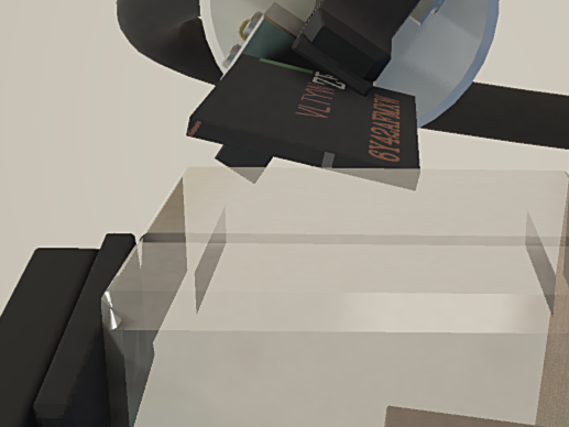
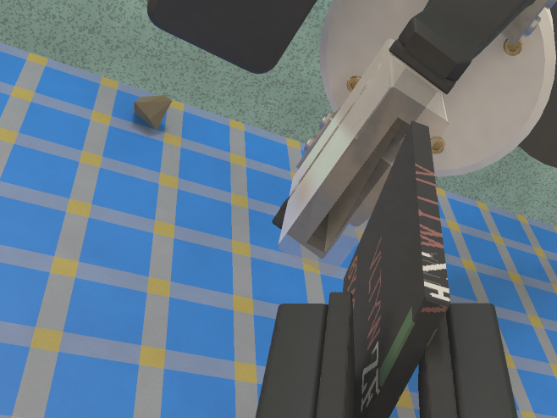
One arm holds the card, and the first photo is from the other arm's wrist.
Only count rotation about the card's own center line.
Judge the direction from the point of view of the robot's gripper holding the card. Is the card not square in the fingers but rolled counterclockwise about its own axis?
no

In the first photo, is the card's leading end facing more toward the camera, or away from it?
toward

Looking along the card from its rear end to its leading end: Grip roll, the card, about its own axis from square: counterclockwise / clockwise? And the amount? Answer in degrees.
clockwise, 21°

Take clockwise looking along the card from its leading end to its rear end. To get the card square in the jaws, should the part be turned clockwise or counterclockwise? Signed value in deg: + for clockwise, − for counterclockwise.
21

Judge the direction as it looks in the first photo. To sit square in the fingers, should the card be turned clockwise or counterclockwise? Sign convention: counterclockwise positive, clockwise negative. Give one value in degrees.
-21
